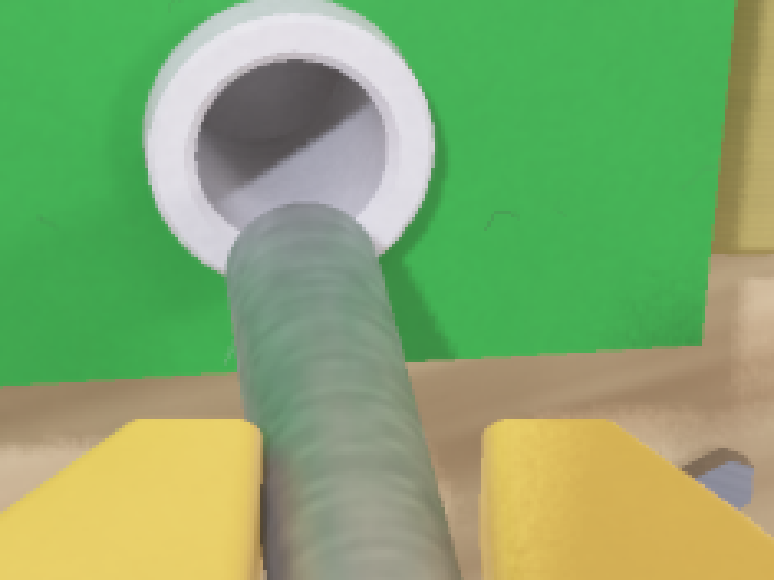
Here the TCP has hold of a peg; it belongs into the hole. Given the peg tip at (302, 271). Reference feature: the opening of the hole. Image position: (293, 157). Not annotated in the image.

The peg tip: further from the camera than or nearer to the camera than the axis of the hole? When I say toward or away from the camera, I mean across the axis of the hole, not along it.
Further
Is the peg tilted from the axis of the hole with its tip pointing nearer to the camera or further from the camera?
Nearer
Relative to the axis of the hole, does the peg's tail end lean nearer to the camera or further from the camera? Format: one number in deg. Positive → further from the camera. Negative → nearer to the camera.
5
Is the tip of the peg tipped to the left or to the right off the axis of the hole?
Right
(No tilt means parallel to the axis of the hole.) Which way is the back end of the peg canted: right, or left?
It's canted left.
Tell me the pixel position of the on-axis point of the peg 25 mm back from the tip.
(353, 530)
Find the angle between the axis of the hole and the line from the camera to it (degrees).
21°
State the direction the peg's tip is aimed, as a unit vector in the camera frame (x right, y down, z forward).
[-0.13, -0.56, 0.82]
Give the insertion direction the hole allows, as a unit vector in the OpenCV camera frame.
[-0.17, -0.47, 0.87]
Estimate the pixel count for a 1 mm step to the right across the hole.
17.2
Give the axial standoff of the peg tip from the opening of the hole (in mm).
5 mm
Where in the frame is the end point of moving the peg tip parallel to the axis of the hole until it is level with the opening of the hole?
(291, 238)
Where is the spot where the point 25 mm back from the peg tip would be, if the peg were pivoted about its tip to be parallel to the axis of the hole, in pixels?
(373, 482)
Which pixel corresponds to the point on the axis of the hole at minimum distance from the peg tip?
(304, 188)
